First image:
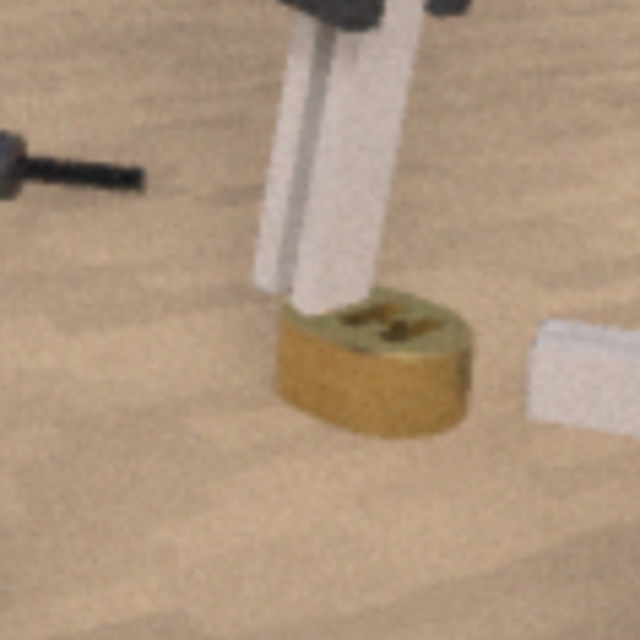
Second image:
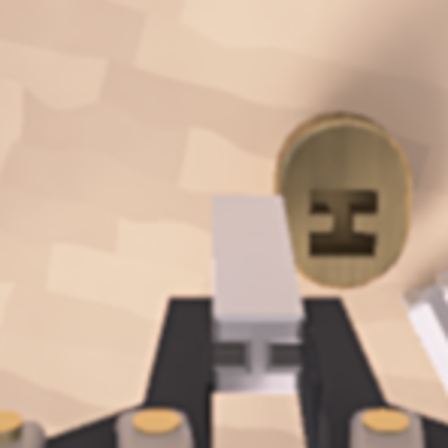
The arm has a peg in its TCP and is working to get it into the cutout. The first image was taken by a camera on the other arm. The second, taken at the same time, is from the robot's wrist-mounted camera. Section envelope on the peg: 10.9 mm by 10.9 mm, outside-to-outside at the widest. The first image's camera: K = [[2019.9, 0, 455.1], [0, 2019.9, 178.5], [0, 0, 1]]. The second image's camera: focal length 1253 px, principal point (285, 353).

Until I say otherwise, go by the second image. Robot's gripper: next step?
Tilt the peg's tail end 7° toward the top of the picture, pivoting on its tip. Shift the peg 0.0162 m right and 0.0012 m toward the bottom of the picture. Then guide it straight in.

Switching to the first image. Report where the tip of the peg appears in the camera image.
(309, 295)

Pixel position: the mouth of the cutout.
(391, 322)

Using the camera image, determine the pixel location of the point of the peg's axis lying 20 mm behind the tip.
(334, 153)

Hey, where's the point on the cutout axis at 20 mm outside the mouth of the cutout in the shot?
(403, 183)

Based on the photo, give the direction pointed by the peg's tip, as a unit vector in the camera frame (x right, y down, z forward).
[-0.18, 0.92, 0.36]

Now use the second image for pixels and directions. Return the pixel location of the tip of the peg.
(246, 226)

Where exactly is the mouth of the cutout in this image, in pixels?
(343, 223)

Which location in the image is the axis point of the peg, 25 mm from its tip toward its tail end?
(251, 282)

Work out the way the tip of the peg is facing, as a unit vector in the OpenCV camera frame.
[-0.06, -0.41, 0.91]

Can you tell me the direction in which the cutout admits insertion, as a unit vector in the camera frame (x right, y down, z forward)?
[-0.05, -0.30, 0.95]

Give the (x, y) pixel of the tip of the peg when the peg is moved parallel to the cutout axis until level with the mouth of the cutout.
(245, 217)

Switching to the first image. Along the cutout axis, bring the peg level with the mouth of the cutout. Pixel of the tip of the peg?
(305, 348)

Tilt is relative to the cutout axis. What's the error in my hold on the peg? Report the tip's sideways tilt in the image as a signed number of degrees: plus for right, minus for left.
-6°

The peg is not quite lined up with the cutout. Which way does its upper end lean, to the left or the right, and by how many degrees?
To the right, 6°
